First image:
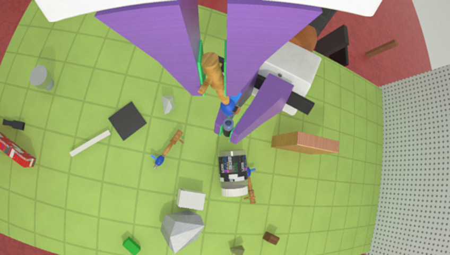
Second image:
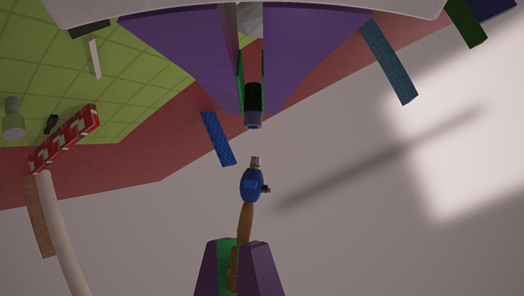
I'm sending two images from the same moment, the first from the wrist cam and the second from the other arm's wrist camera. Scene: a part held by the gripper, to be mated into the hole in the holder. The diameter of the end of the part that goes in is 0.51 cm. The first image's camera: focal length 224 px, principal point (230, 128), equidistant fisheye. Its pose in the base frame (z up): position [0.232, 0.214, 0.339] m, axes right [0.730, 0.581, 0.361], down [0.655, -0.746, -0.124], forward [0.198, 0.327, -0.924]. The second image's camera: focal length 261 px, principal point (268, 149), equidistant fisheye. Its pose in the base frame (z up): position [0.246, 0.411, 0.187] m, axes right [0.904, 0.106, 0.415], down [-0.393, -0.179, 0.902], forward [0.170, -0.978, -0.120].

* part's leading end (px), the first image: (231, 115)
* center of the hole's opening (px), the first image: (228, 122)
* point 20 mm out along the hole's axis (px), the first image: (228, 112)
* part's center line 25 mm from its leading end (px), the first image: (225, 100)
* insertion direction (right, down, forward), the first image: [-0.02, 0.39, 0.92]
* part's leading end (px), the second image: (256, 156)
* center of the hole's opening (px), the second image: (252, 127)
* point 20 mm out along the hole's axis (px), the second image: (252, 165)
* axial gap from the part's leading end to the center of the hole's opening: 16 mm
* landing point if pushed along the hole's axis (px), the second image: (256, 126)
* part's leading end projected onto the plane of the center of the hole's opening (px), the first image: (230, 122)

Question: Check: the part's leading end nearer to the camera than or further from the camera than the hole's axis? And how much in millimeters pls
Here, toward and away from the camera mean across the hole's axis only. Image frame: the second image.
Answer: nearer, 1 mm

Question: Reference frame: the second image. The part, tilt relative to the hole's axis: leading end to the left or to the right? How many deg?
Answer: right, 9°

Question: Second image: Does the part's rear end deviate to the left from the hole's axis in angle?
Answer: yes

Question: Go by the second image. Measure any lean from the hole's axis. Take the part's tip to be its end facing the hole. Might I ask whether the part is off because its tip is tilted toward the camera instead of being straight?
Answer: Yes
